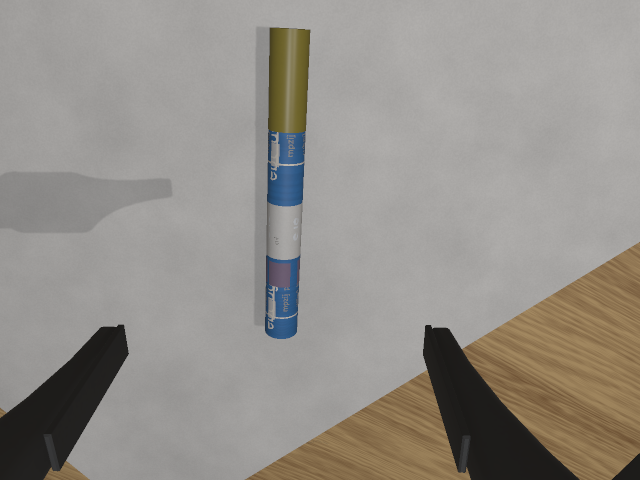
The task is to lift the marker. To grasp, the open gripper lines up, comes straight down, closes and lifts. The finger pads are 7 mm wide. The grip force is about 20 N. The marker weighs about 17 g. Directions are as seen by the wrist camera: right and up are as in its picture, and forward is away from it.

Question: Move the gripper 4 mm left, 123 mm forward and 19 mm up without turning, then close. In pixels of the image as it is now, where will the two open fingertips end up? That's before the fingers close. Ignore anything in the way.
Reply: (220, 244) and (360, 244)

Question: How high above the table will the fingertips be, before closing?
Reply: 19 mm

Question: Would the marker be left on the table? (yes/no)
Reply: yes

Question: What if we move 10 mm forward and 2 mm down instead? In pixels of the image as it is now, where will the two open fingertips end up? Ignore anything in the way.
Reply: (143, 340) and (415, 341)

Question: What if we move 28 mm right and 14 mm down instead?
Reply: (258, 406) and (556, 407)
